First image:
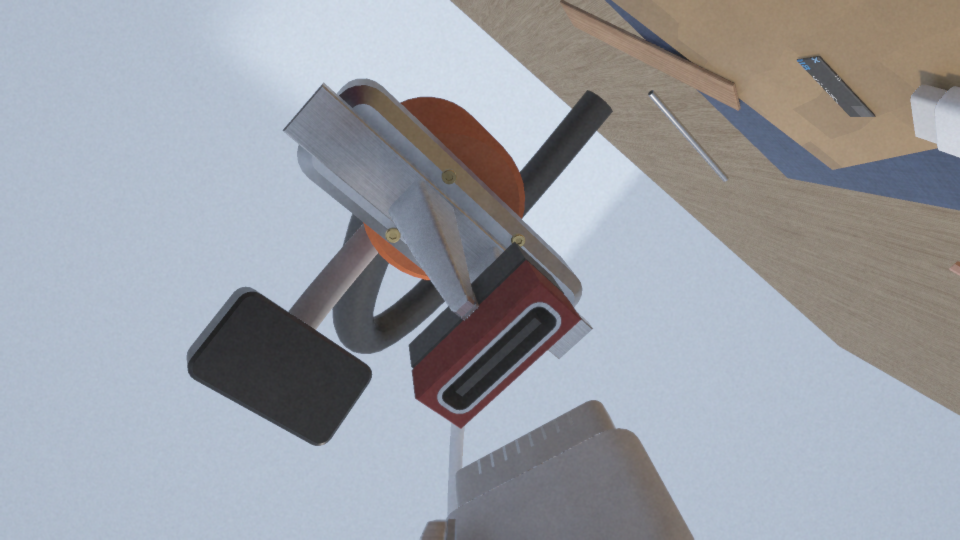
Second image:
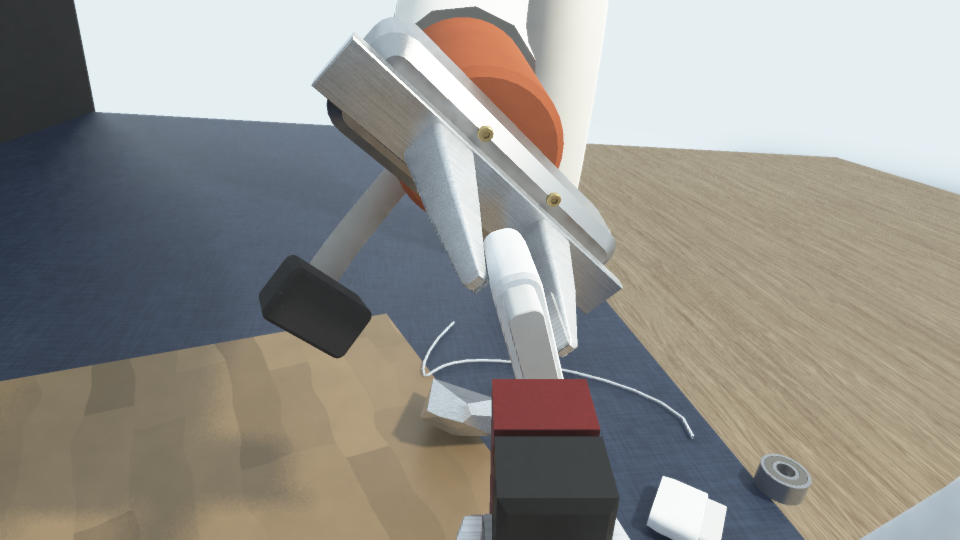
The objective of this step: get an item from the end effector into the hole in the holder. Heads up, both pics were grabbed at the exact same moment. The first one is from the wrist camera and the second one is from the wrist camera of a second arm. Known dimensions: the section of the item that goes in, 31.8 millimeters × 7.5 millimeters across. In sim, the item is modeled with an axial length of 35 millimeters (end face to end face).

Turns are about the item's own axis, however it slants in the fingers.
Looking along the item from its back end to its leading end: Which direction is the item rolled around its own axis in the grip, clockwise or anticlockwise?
Anticlockwise

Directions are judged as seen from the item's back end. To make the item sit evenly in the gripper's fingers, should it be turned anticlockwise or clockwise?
Clockwise

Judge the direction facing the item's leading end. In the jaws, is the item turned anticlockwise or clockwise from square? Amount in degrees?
Clockwise, 30 degrees

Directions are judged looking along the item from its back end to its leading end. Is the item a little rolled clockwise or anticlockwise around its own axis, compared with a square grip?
Anticlockwise

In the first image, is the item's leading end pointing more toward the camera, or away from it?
Away
